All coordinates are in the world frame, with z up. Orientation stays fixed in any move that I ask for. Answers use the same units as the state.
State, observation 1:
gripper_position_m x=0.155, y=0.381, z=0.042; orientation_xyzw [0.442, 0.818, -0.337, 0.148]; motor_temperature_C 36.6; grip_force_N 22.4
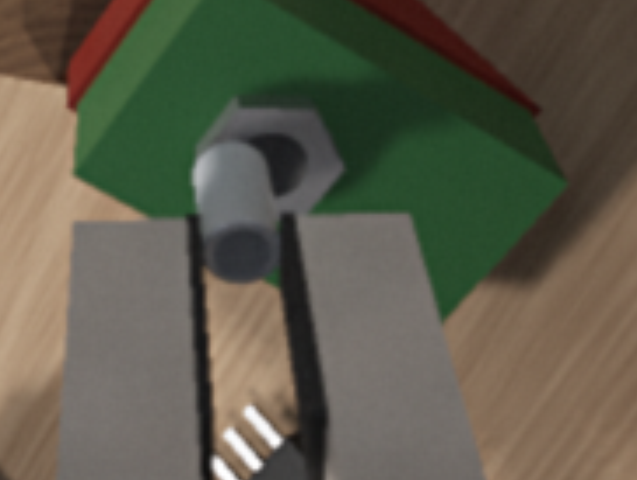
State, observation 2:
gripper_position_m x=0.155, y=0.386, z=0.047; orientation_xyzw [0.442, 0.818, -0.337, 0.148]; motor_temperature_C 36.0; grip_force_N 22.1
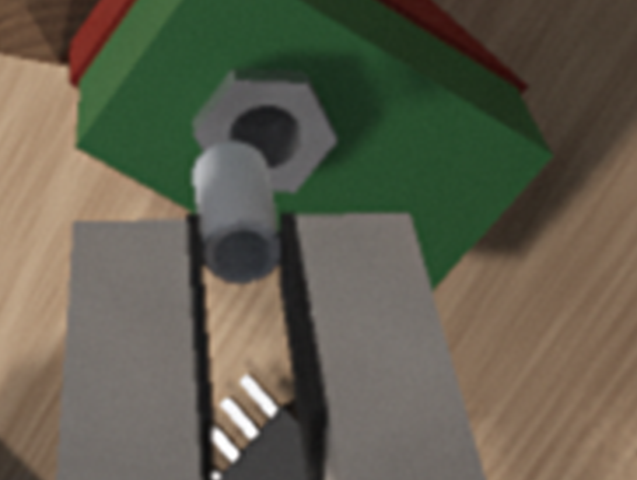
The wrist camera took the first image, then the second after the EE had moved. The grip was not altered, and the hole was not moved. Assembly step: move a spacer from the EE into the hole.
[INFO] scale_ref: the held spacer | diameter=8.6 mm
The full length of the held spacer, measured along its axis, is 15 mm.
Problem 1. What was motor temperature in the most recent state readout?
36.0 C
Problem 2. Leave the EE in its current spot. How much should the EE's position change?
x=0.000, y=0.000, z=0.000
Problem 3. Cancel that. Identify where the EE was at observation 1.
x=0.155, y=0.381, z=0.042
